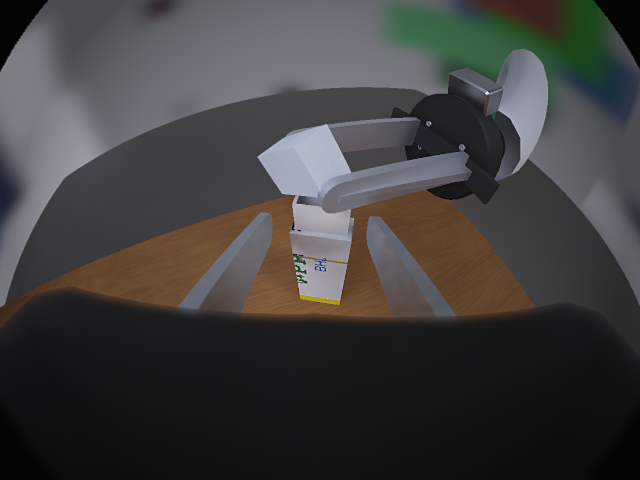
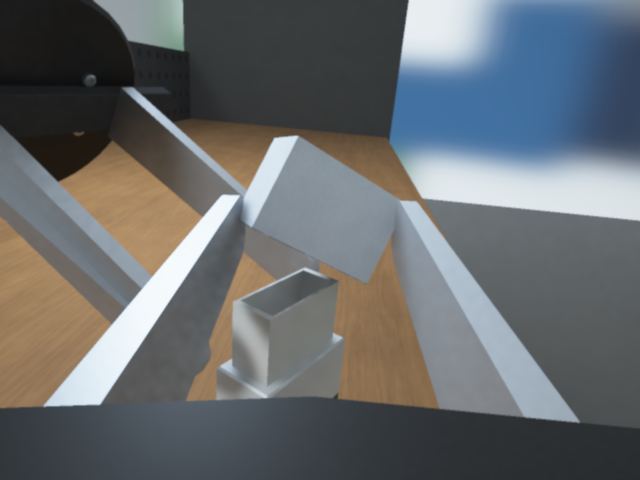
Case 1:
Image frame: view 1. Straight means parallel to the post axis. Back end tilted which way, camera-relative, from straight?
Away from the camera.
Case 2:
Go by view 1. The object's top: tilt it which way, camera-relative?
Toward the camera.
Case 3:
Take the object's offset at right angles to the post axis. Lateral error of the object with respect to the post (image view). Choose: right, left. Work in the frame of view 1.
Left
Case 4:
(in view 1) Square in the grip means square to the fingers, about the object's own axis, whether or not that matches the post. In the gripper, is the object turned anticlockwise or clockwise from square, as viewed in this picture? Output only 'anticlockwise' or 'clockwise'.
anticlockwise
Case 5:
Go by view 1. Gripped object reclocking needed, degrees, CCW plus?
-26.1°
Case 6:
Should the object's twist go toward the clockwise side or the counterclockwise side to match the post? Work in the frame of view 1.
counterclockwise
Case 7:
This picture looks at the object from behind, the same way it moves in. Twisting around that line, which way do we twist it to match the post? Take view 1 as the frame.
Counterclockwise.
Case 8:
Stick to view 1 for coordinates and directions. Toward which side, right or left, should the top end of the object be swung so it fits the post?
right
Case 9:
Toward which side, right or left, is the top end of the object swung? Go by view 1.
left
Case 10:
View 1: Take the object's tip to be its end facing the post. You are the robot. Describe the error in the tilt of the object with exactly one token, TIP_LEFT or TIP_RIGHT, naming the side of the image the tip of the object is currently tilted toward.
TIP_RIGHT
